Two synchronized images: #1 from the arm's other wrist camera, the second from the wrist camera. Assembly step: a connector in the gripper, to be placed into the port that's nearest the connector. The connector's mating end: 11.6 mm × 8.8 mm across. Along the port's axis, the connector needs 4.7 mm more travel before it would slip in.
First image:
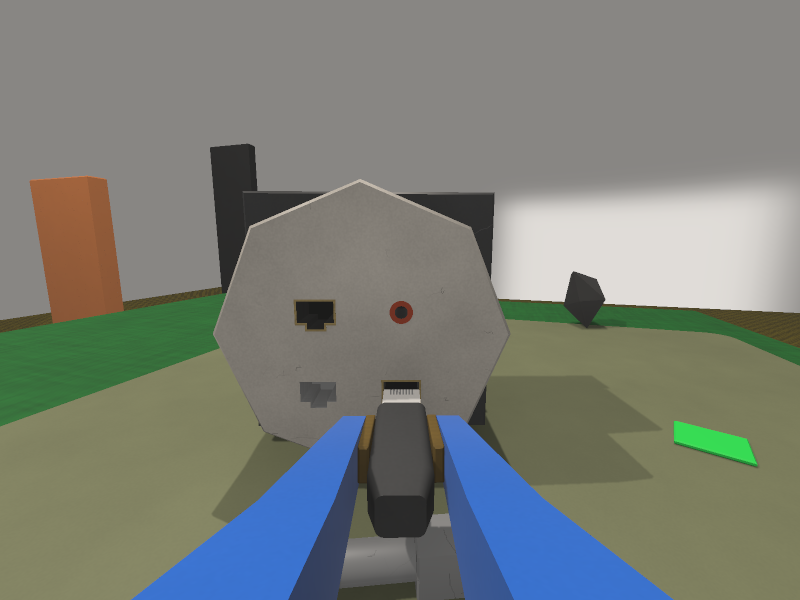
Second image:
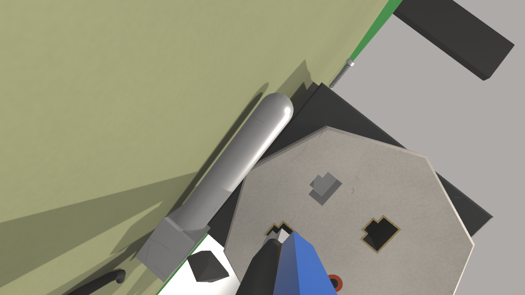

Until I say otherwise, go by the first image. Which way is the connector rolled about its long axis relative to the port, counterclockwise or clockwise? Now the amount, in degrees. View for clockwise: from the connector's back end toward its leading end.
0.0°
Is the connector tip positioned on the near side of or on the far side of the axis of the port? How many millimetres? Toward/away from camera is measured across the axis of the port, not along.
far side, 0.1 mm
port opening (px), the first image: (401, 391)
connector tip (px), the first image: (401, 398)
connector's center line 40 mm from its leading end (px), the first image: (400, 483)
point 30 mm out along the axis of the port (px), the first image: (400, 442)
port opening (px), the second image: (281, 238)
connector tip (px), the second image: (279, 243)
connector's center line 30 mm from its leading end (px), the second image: (267, 281)
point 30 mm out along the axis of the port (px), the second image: (270, 274)
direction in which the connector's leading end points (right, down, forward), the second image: [0.18, -0.09, 0.98]
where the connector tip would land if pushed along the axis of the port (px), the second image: (280, 238)
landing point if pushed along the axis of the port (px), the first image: (401, 392)
